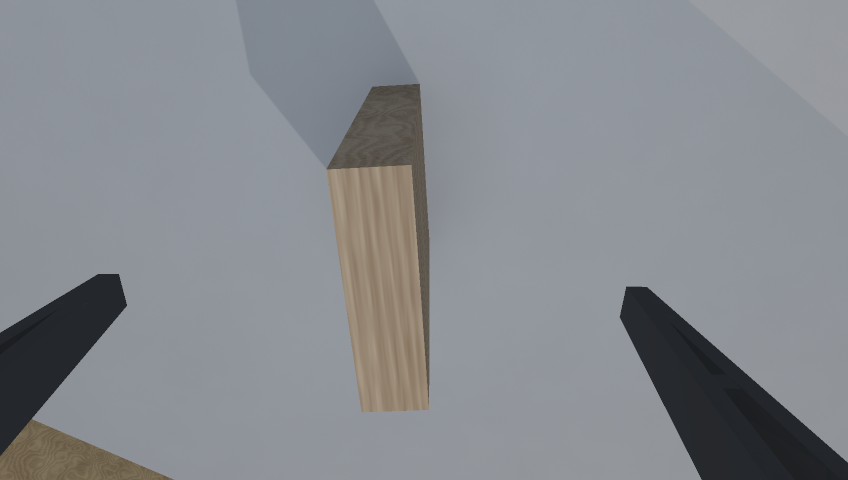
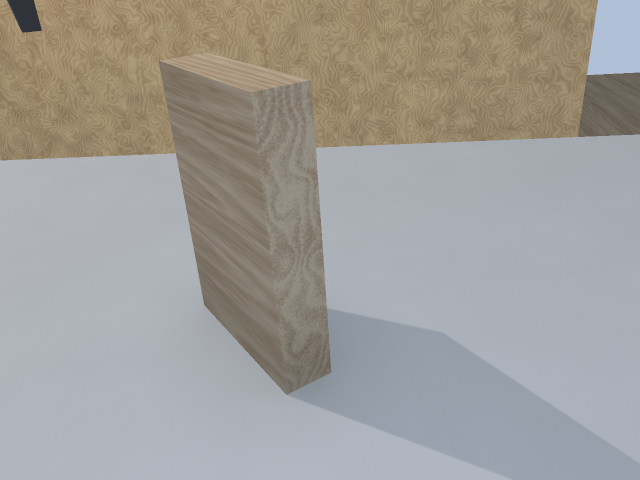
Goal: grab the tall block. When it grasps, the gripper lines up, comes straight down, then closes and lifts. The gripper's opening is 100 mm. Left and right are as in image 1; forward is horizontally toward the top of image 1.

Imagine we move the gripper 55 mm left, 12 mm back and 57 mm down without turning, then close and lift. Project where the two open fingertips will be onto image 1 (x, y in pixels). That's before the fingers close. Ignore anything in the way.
(51, 227) and (377, 235)

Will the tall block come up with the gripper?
No

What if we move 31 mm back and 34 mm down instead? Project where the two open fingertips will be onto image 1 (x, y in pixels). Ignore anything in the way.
(212, 323) and (566, 331)

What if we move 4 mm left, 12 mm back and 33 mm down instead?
(184, 263) and (560, 272)
